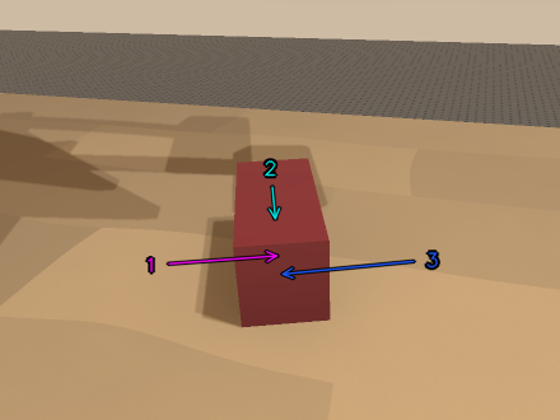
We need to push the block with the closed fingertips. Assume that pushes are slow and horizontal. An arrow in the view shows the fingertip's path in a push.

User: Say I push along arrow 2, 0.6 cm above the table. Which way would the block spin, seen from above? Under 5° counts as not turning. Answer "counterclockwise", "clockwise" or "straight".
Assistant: straight
